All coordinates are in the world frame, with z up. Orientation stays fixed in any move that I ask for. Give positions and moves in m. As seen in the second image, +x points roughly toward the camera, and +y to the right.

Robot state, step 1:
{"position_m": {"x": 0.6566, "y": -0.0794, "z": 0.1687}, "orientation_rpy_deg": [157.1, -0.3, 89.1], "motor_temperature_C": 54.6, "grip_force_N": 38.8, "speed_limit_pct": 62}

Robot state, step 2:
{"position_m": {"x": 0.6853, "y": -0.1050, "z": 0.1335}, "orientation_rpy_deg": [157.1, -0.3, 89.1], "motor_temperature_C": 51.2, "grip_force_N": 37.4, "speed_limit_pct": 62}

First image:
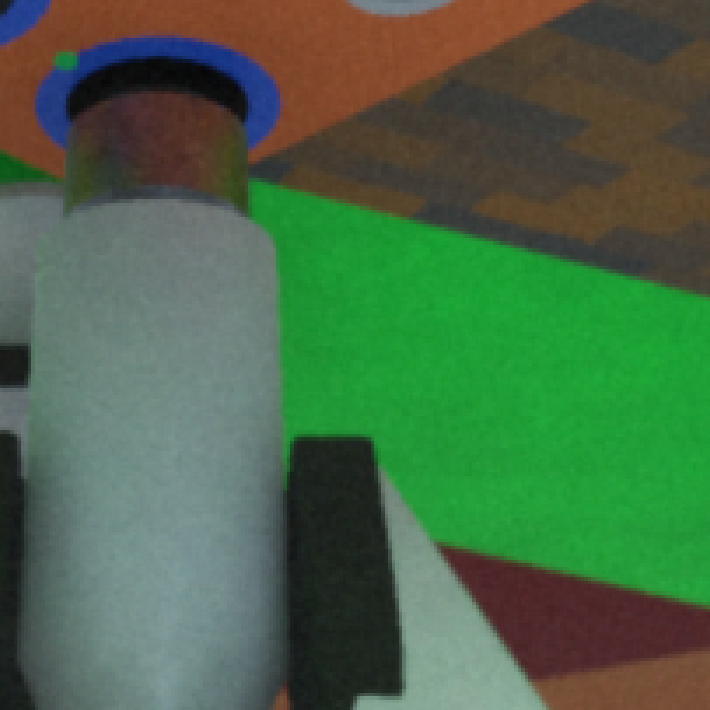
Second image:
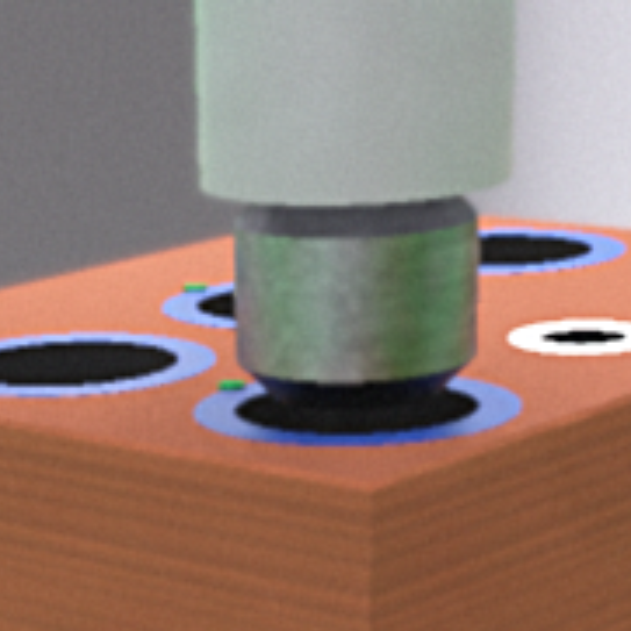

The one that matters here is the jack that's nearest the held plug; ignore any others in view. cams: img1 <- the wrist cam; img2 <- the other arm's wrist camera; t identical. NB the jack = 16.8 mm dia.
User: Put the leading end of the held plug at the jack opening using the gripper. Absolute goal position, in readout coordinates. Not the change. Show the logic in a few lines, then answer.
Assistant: Now at {"x": 0.6853, "y": -0.1050, "z": 0.1335}
Move by {"x": 0.0000, "y": 0.0000, "z": -0.0012}
x: 0.6853 + 0.0000 = 0.6853
y: -0.1050 + 0.0000 = -0.1050
z: 0.1335 - 0.0012 = 0.1323
So: {"x": 0.6853, "y": -0.1050, "z": 0.1323}
